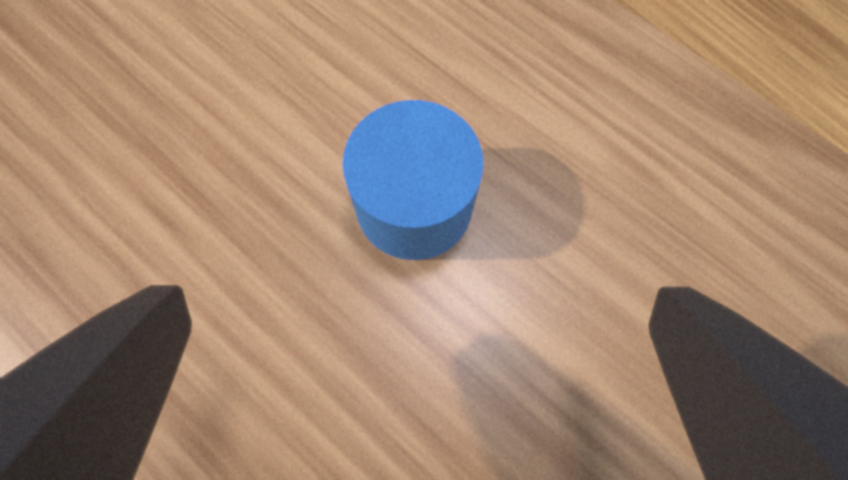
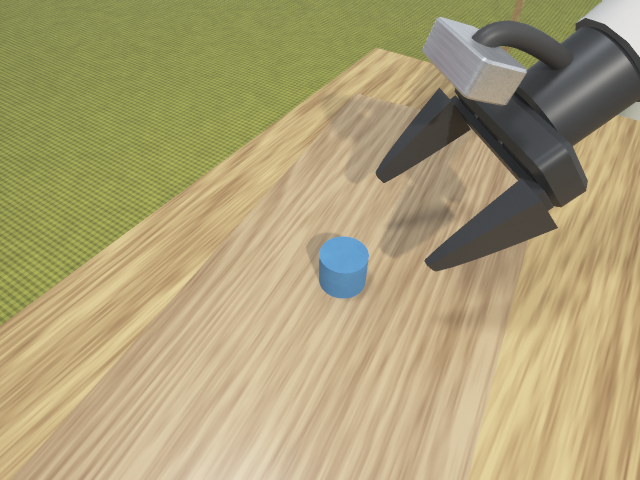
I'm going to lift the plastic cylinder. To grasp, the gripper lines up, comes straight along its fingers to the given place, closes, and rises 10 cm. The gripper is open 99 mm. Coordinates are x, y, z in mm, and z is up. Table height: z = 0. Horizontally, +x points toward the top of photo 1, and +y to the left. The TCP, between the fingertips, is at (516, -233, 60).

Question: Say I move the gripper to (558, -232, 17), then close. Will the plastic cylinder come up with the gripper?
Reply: Yes.

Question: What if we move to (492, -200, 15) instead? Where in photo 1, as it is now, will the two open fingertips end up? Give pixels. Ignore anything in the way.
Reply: (123, 421) and (479, 422)

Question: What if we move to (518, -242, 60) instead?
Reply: (231, 296) and (695, 297)

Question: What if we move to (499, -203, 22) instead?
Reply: (126, 392) and (493, 393)

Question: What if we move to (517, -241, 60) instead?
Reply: (226, 301) and (691, 302)

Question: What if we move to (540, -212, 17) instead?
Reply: (189, 254) and (516, 255)

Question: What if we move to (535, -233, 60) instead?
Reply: (198, 220) and (642, 222)

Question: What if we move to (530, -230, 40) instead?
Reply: (216, 265) and (601, 267)
